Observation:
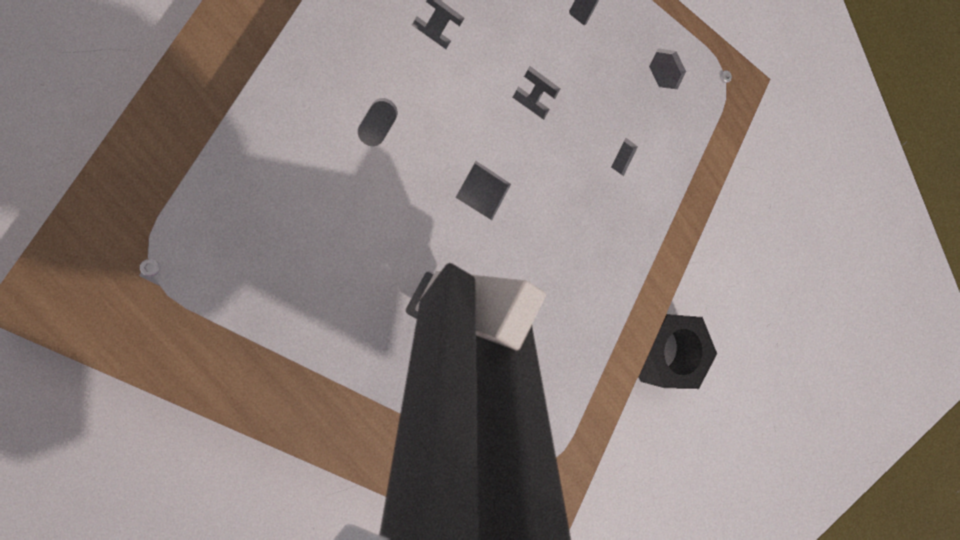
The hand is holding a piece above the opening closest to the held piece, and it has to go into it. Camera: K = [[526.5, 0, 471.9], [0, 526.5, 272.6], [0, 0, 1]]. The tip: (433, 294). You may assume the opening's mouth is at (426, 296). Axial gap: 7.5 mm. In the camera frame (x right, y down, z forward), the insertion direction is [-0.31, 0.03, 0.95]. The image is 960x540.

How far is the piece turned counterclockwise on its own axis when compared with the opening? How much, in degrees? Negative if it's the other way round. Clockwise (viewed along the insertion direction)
0

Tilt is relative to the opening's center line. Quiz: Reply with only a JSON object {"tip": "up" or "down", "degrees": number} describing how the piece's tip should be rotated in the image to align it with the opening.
{"tip": "down", "degrees": 4}

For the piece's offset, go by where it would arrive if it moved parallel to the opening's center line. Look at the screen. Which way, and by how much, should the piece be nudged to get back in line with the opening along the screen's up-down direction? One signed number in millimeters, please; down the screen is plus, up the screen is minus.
+0.8 mm

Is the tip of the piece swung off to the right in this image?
No.

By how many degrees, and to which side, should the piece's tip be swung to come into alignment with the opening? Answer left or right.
5 degrees, right

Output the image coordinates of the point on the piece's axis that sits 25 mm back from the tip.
(465, 301)

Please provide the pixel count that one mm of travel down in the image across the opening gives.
3.2

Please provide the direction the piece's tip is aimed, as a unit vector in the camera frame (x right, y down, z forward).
[-0.40, -0.04, 0.92]

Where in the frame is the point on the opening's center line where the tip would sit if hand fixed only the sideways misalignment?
(432, 297)

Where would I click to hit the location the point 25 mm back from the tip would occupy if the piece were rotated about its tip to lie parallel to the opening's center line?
(457, 295)

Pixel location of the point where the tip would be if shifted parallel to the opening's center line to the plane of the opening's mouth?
(427, 294)
